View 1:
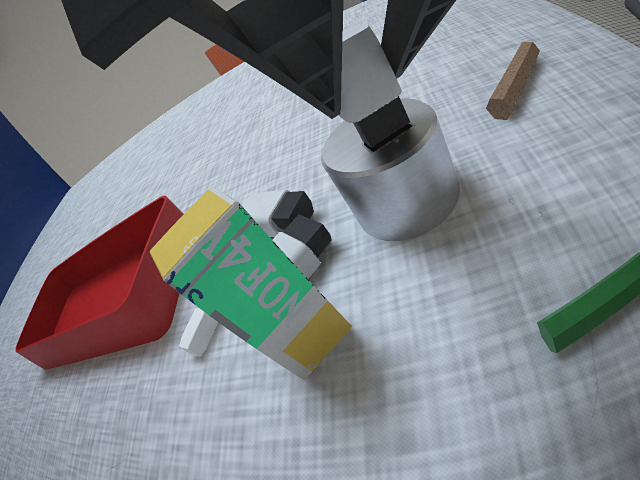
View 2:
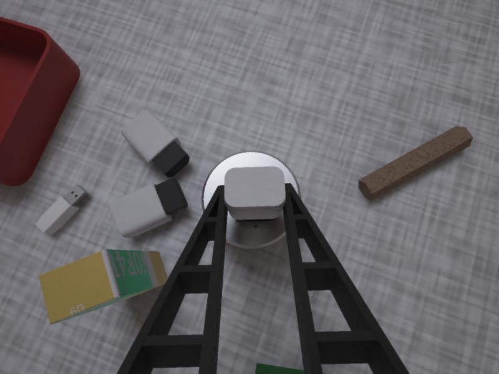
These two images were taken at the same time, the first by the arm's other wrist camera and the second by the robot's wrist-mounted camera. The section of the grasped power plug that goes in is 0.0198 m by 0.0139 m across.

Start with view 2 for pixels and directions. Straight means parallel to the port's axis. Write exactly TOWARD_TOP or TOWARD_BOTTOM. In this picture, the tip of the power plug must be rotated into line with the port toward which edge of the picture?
TOWARD_TOP
